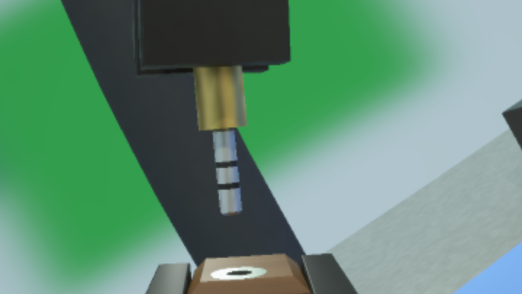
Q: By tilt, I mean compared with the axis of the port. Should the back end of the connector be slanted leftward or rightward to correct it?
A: It should be slanted rightward.

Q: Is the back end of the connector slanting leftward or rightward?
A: It slants leftward.

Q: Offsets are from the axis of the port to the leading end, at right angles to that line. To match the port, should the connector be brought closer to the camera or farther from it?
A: Closer

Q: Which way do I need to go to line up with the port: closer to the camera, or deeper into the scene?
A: Closer to the camera.
